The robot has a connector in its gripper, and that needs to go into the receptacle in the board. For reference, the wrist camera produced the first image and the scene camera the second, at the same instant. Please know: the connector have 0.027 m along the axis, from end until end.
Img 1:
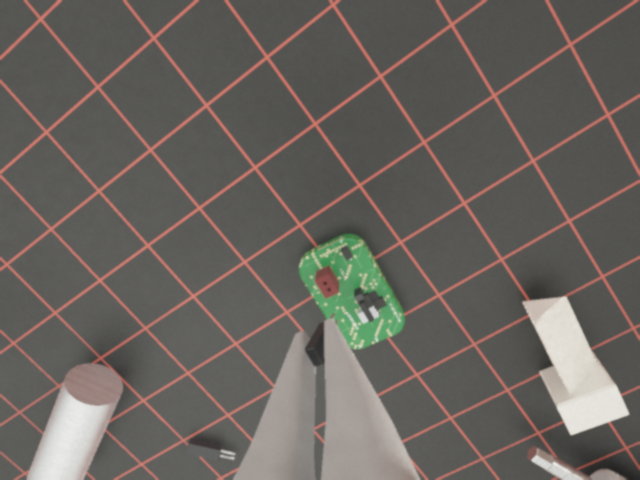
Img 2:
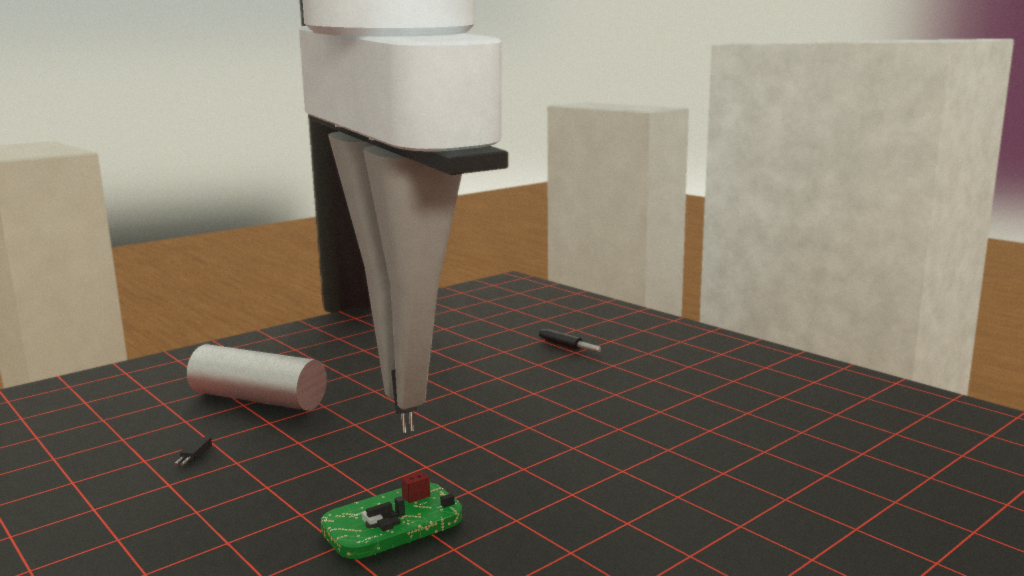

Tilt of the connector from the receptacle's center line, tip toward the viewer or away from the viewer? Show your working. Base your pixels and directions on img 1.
Tip at x=335, y=318
20 mm back along its center line: x=319, y=346
If it were straight, that would be at x=333, y=345
The difference has a component of 3.9 px away from the viewer
At about 2.22 px/mm, that's 3.9 / 2.22 = 1.8 mm
Its back end leans asin(1.8 / 20) = 5° that way, so its tip points toward the viewer
Answer: toward

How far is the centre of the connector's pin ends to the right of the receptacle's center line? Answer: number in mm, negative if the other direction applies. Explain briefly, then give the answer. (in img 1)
Tip at x=335, y=318, receptacle at x=326, y=286
Gap along the axis ≈ 24.3 mm
Pushed straight in, it lands at x=337, y=290
Its miss has a component of 11.2 px to the right
Scale that way ≈ 2.2 px/mm
Offset = 11.2 / 2.2 = 5.1 mm
Answer: 5.1

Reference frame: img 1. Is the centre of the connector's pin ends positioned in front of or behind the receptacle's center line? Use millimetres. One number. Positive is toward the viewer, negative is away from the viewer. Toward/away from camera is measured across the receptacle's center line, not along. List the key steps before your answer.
Img 1: tip at x=335, y=318, receptacle at x=326, y=286
Img 2: tip at x=408, y=431, receptacle at x=415, y=477
Let g be the gap along the axis, d the offset away from img 1's camera, and s the offset to the right in img 1
s ≈ 5.1 mm
In img 1 it looks 12.4 mm out along the axis: 0.47 g + 0.88 d - 0.02 s = 12.4
In img 2 it looks 19.3 mm out along the axis: 0.89 g + 0.06 d - 0.46 s = 19.3
Solving: g = 24.2 mm, d = 1.3 mm
Answer: -1.3

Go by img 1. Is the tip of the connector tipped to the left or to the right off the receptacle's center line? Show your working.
Tip at x=335, y=318
20 mm back along its center line: x=319, y=346
If it were straight, that would be at x=333, y=345
The difference has a component of 13.5 px to the left
At about 2.63 px/mm, that's 13.5 / 2.63 = 5.1 mm
Its back end leans asin(5.1 / 20) = 15° that way, so its tip points to the right
Answer: right

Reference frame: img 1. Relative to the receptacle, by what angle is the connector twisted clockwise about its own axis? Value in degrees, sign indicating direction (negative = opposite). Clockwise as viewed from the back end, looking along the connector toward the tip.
2
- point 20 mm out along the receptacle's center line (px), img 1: x=324, y=308
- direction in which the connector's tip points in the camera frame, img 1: [0.33, -0.43, 0.84]
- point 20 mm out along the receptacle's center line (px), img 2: x=413, y=435
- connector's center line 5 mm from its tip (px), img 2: x=407, y=419
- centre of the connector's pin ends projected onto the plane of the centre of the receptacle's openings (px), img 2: x=411, y=482

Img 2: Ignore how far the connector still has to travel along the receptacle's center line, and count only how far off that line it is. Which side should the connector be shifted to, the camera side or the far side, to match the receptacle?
The far side, 4.9 mm.

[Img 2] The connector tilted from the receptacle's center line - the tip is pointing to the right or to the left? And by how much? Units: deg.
3 degrees right
